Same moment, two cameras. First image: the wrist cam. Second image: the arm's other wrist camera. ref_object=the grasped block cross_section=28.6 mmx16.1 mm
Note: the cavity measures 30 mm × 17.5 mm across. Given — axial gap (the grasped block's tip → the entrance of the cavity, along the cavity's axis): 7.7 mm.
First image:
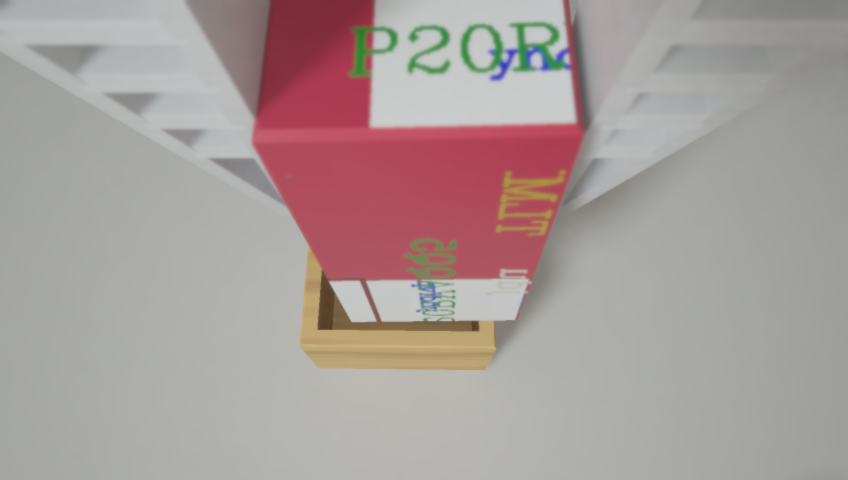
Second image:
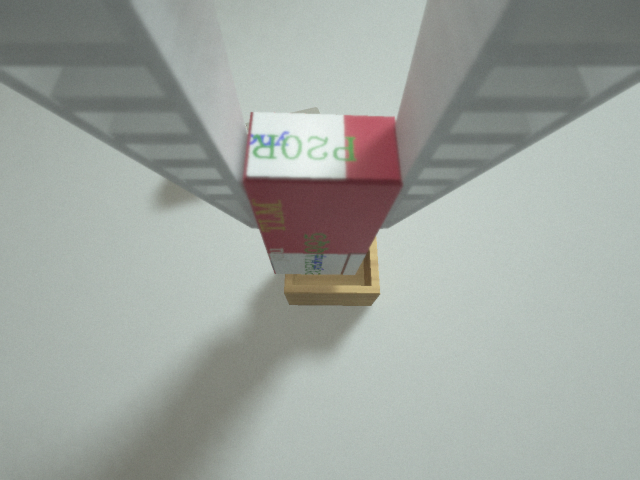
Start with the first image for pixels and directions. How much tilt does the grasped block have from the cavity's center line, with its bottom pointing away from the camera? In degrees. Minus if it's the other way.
-1

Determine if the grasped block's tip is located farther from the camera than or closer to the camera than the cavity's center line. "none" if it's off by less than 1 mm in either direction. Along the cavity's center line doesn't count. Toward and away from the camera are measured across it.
closer

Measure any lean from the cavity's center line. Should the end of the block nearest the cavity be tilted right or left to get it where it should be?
left

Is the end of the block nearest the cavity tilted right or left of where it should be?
right

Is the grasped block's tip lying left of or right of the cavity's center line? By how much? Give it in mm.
6.4 mm right

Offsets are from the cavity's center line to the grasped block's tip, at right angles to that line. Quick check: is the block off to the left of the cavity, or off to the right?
It's off to the right.
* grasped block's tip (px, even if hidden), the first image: (434, 278)
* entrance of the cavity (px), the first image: (399, 285)
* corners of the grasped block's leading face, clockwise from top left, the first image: (360, 241), (508, 239), (512, 316), (357, 318)
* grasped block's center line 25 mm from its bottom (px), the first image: (429, 219)
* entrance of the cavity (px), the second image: (331, 263)
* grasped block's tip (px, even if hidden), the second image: (315, 253)
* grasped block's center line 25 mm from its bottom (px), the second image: (317, 224)
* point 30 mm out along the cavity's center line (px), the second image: (335, 230)
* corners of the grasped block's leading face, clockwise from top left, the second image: (279, 235), (350, 236), (352, 273), (277, 272)
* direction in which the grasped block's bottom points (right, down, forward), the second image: [-0.04, 0.38, 0.92]
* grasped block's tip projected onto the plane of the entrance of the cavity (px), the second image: (315, 260)
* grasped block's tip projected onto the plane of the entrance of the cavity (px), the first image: (433, 290)

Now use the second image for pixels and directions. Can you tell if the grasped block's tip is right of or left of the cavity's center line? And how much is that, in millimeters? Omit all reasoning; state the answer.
6.5 mm left

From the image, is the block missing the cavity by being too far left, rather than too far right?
Yes
